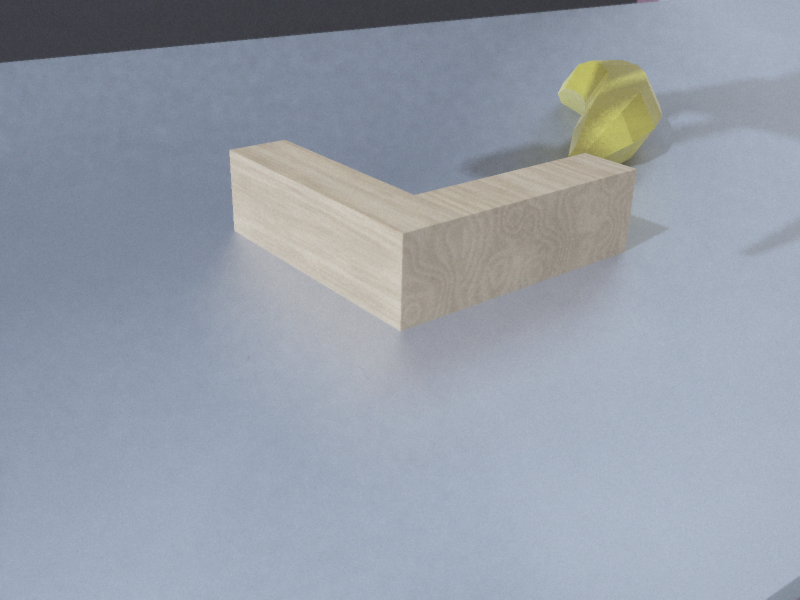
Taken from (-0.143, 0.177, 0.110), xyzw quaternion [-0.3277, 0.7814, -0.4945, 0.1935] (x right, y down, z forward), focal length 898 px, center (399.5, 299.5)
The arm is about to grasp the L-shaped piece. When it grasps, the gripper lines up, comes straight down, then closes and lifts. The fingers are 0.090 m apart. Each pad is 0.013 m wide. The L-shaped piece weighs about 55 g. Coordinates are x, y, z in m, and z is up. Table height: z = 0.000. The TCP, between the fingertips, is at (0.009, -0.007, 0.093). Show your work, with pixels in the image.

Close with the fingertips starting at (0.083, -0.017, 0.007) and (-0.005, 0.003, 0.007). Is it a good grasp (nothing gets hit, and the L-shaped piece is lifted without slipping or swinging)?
Open fingertips: (322, 195) and (478, 291)
Their height above the table: 0.007 m
Way in: clear.
The fingers overlap it by 0.021 m from their tips.
Width at the pads: 0.020 m
Once gripped, the pads press on it head-on.
Weight: about 55 g
Center of mass: (422, 224), 0.020 m horizontally from the middle of where it's gripped
The pads can hold that.
Answer: Yes.
